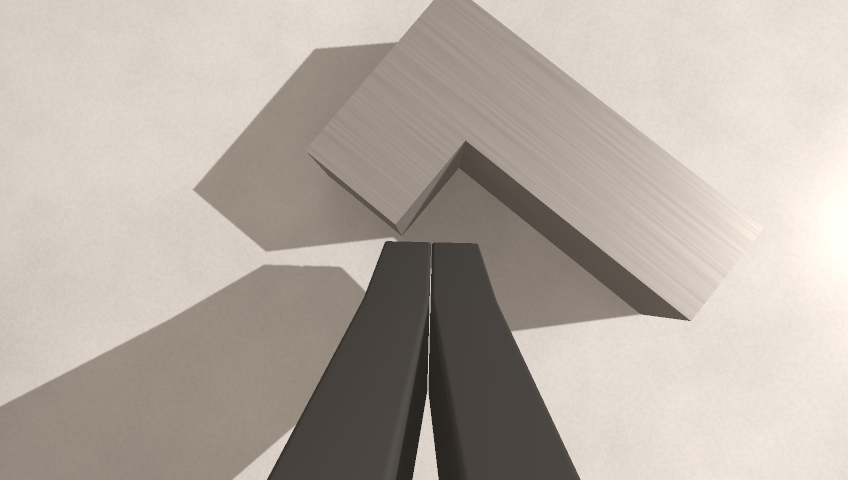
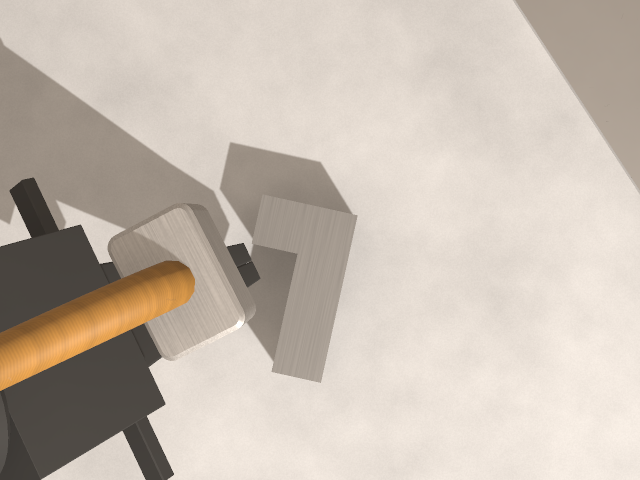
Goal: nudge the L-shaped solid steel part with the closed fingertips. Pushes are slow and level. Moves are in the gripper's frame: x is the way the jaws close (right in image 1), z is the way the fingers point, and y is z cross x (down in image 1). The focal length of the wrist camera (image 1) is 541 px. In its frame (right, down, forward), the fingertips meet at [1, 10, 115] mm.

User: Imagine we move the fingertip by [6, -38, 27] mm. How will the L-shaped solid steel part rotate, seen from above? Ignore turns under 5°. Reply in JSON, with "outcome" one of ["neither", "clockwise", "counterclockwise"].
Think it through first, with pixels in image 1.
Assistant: The push goes from [430, 289] to [464, 76].
In image 1, it goes mostly up.
The center of mass is at [517, 160]. Projected to the push's height, it's at [520, 155].
The push's line passes left of the center of mass.
Pushing up, left of the center of mass, turns it clockwise.
Answer: {"outcome": "clockwise"}

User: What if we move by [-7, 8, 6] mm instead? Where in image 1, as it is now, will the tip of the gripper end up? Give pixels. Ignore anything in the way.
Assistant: [399, 299]
